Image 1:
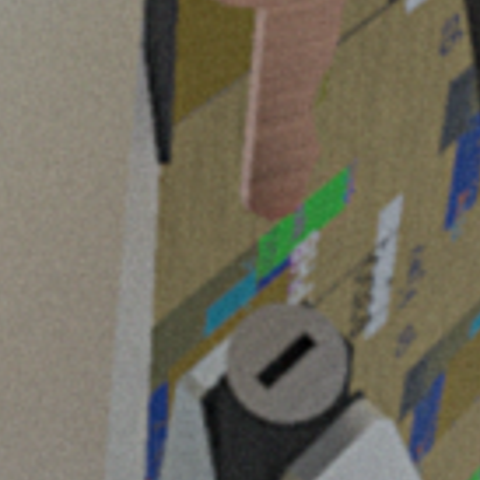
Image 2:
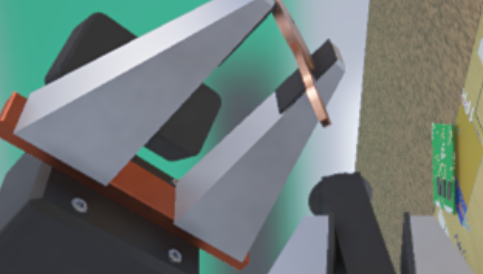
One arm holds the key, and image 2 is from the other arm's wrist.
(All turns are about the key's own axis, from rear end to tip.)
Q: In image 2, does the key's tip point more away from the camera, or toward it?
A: toward

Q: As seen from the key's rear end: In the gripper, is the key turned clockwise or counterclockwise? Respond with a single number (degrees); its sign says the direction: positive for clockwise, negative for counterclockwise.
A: -18

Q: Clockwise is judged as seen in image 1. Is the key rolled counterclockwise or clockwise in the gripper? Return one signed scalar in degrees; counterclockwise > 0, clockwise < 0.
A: 18

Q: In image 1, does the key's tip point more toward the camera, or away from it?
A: away
